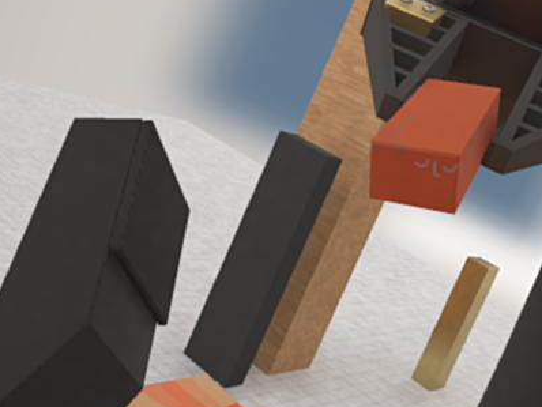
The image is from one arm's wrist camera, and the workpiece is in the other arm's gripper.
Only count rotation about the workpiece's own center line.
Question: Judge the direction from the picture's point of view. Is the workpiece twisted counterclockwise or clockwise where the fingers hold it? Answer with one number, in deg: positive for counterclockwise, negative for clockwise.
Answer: 16
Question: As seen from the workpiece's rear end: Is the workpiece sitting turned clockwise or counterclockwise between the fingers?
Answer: Clockwise
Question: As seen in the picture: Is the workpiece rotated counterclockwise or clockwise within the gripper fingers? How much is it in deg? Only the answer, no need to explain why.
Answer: Counterclockwise, 16°
